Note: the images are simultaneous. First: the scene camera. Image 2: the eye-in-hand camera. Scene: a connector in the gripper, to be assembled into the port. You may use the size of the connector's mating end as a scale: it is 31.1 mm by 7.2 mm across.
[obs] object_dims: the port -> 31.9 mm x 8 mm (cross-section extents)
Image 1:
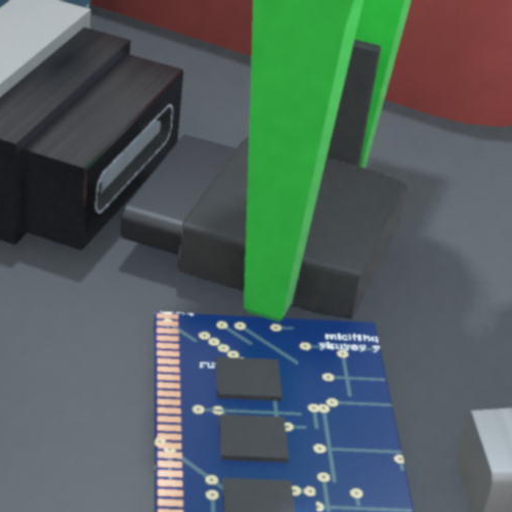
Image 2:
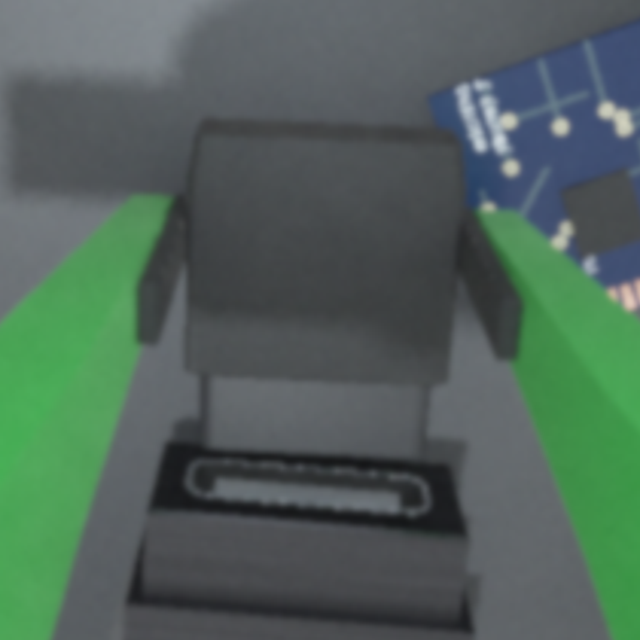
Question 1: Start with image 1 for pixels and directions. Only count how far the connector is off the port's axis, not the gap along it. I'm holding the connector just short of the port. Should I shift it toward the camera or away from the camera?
I should shift it toward the camera.
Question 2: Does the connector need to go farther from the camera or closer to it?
Closer to the camera, by 2.4 mm.
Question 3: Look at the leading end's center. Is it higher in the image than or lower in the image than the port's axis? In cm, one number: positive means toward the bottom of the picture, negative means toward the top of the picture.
0.39
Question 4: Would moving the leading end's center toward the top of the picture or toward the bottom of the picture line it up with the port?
Up
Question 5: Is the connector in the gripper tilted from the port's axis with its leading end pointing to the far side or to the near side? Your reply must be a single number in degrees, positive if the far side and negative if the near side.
-1.9
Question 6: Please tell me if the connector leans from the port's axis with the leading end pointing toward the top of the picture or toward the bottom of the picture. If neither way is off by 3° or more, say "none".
none
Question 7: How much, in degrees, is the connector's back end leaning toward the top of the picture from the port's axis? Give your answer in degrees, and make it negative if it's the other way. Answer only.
1.3
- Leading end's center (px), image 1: (154, 184)
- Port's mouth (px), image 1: (135, 156)
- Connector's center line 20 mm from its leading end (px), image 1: (254, 212)
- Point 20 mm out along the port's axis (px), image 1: (234, 187)
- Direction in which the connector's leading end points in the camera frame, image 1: [-0.92, -0.28, 0.26]
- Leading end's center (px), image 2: (311, 440)
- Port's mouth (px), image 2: (308, 485)
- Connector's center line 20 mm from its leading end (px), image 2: (318, 307)
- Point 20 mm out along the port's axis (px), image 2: (321, 351)
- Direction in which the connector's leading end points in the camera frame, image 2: [-0.04, 0.96, 0.28]
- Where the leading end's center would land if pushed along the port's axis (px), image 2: (309, 467)
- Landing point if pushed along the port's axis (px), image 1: (134, 178)
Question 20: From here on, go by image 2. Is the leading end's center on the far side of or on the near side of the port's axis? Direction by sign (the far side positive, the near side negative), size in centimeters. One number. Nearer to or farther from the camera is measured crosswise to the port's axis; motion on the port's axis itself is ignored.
0.46
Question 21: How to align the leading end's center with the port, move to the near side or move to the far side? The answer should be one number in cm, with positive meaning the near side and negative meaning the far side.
0.46
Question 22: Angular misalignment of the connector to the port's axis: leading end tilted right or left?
Right
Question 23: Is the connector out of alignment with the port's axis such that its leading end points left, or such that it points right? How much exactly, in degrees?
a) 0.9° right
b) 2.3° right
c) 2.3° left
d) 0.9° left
b
